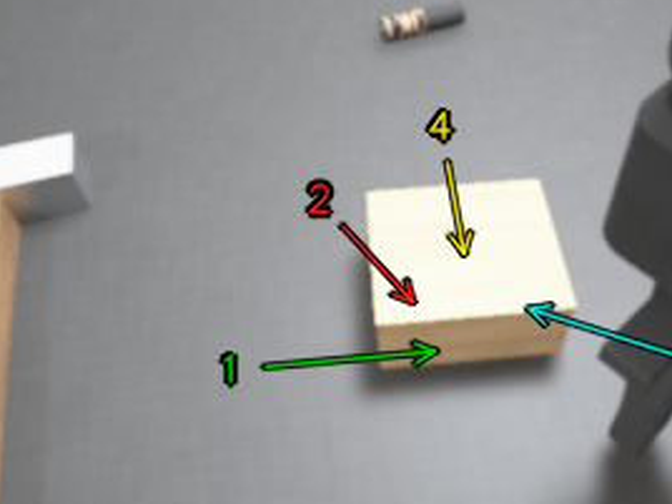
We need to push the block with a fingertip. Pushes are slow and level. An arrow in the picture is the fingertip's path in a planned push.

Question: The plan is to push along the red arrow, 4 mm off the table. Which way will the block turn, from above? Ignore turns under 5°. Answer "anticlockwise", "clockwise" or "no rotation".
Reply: anticlockwise
